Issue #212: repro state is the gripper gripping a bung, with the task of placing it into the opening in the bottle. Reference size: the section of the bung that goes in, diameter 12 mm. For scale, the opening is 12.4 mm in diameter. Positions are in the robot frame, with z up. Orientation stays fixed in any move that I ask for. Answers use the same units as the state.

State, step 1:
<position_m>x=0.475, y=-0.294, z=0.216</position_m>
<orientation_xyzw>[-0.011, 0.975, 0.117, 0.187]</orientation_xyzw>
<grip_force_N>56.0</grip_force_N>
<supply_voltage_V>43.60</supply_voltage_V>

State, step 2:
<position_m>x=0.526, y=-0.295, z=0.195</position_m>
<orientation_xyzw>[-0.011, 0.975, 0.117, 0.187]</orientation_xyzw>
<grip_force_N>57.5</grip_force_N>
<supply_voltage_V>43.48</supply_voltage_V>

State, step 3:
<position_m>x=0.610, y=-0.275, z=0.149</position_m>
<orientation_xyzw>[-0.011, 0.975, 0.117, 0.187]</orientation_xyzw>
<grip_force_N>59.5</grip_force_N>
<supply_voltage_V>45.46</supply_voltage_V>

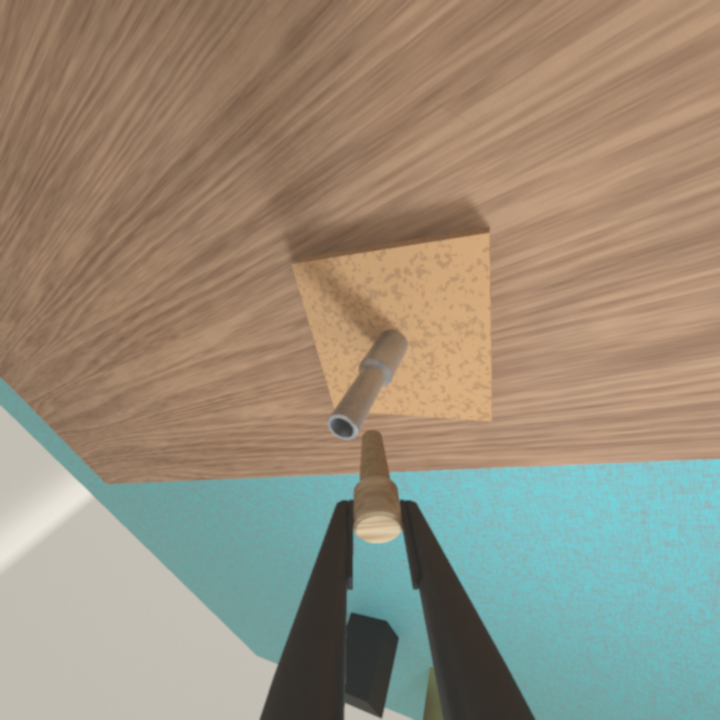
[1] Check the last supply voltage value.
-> 45.46 V
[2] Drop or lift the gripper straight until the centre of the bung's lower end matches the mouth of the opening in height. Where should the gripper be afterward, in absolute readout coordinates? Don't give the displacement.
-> x=0.610, y=-0.275, z=0.146
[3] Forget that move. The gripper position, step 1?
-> x=0.475, y=-0.294, z=0.216
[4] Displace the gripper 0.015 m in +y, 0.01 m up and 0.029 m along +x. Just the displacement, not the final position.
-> x=0.029, y=0.015, z=0.010
